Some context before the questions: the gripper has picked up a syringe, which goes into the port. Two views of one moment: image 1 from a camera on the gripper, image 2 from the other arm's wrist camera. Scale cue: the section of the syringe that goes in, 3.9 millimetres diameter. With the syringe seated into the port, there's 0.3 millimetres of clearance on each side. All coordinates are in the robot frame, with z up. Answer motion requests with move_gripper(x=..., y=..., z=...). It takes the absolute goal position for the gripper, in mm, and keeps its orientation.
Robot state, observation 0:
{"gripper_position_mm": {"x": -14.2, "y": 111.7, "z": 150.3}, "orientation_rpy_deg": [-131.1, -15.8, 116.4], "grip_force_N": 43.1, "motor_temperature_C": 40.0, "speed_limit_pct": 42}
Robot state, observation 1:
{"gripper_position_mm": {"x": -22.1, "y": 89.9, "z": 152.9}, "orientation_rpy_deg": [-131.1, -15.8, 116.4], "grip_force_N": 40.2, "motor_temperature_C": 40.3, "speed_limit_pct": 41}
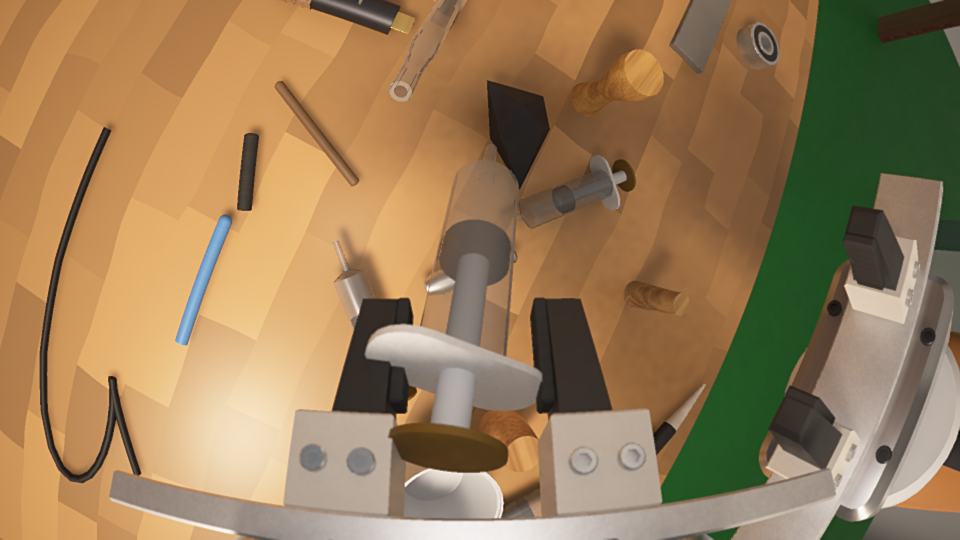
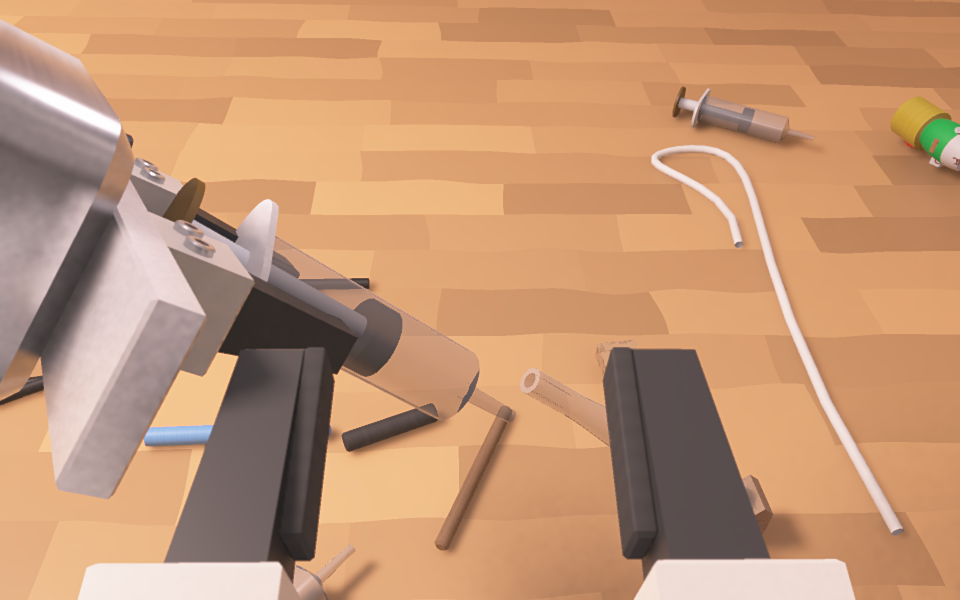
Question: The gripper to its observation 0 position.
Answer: move_gripper(x=-14.2, y=111.7, z=150.3)
